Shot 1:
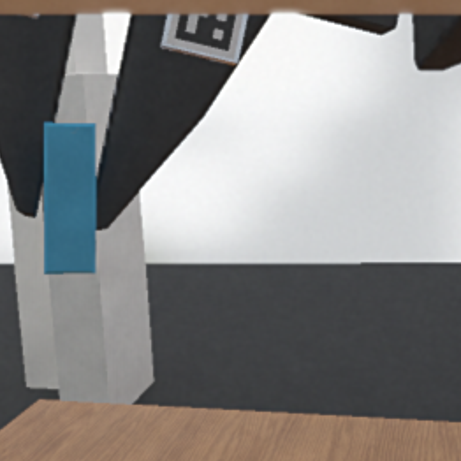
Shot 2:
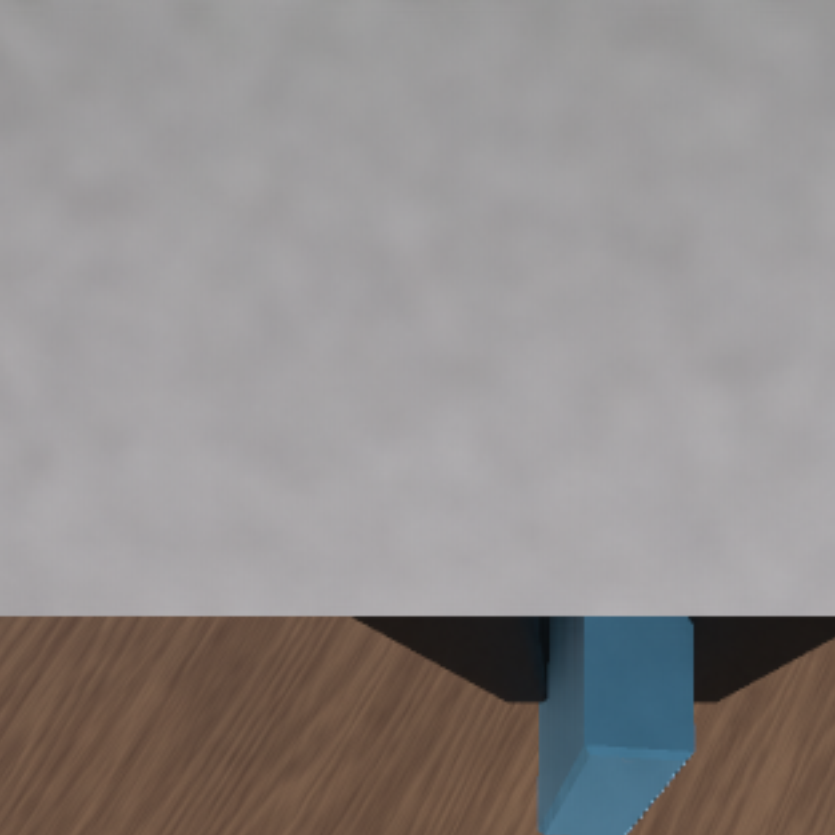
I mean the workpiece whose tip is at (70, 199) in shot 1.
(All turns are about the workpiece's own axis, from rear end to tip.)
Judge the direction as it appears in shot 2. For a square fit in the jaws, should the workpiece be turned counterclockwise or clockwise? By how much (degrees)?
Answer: counterclockwise, 11.3°

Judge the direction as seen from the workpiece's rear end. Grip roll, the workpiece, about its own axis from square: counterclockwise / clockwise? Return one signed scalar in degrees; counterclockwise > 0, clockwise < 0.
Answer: -11.3

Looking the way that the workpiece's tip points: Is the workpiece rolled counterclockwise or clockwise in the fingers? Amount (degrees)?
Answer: clockwise, 11.3°

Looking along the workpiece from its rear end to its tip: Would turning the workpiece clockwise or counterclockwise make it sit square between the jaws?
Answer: counterclockwise
